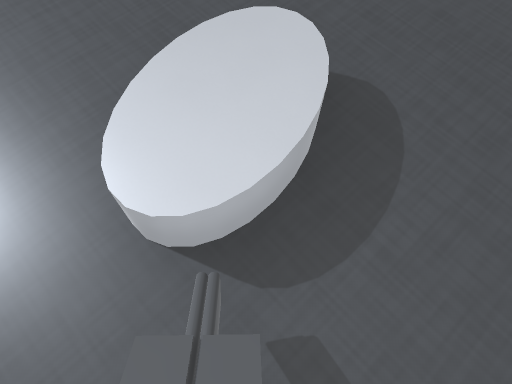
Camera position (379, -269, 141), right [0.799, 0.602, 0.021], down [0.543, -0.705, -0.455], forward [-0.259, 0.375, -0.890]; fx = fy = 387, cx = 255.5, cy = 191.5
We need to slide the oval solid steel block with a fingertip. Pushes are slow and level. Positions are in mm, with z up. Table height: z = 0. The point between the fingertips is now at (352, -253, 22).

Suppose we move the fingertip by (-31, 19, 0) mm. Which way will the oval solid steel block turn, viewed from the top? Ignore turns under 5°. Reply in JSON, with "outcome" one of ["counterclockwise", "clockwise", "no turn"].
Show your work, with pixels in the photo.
The push goes from (209, 288) to (176, 189).
In the photo, it goes mostly up.
The center of mass is at (225, 119). Projected to the push's height, it's at (224, 107).
The push's line passes left of the center of mass.
Pushing up, left of the center of mass, turns it clockwise.
Answer: {"outcome": "clockwise"}

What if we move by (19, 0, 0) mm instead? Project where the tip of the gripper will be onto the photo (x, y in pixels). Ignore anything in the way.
(257, 326)

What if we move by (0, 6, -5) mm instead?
(222, 278)

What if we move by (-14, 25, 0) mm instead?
(224, 205)
